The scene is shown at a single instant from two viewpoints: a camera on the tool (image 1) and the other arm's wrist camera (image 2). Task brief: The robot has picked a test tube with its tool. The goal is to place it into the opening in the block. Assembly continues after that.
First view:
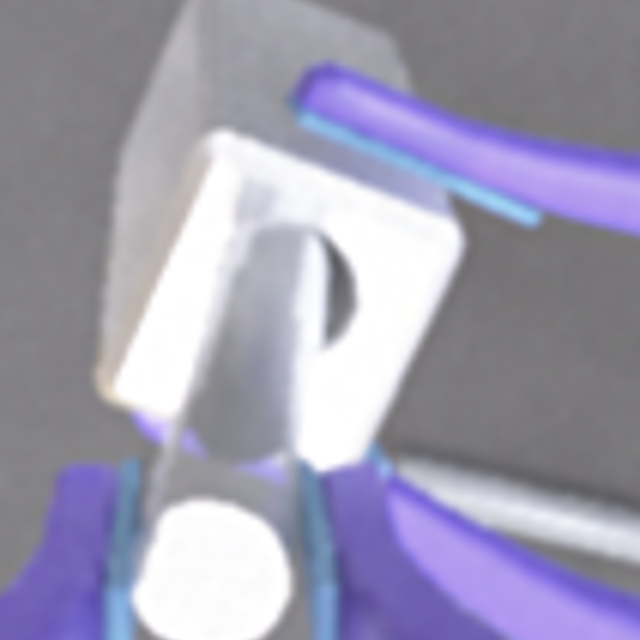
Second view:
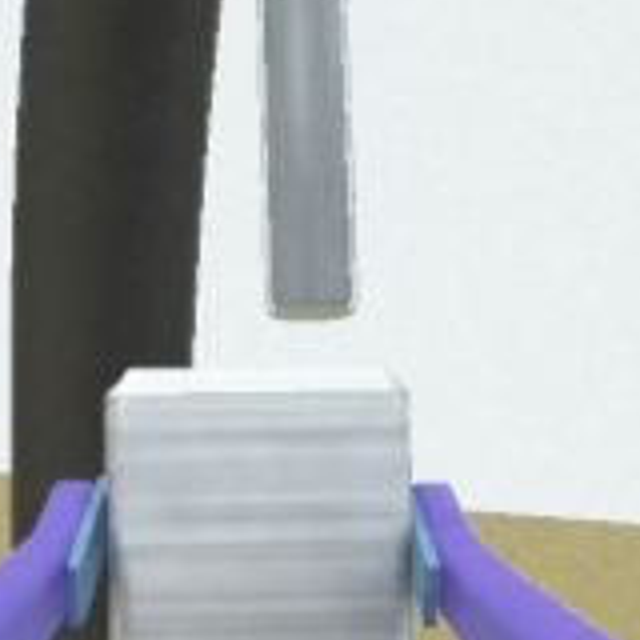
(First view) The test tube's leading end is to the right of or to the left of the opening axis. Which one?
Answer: Left
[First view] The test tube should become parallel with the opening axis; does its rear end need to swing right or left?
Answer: Right
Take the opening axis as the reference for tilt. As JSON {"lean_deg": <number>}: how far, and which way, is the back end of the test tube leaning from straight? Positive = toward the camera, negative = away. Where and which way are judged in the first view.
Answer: {"lean_deg": 3}
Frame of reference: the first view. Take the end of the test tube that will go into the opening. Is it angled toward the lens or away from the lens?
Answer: Away from the lens
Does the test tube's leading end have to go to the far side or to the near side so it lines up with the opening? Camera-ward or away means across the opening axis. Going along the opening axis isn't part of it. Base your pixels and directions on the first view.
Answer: Far side
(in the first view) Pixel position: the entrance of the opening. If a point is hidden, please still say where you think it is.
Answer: [286, 296]
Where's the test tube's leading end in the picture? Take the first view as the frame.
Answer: [272, 265]
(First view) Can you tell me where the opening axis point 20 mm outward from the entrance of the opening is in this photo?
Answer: [294, 379]
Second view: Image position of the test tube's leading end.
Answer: [311, 314]
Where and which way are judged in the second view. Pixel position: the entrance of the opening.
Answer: [274, 374]
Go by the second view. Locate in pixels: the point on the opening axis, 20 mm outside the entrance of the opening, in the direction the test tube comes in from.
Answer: [270, 182]
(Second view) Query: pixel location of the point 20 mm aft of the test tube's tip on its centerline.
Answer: [306, 133]
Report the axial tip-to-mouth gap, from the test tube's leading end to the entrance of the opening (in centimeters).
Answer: 0.65
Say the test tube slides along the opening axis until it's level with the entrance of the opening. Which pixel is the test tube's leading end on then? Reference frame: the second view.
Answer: [313, 375]
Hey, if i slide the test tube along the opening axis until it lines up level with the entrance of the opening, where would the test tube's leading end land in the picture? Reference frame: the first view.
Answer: [270, 241]
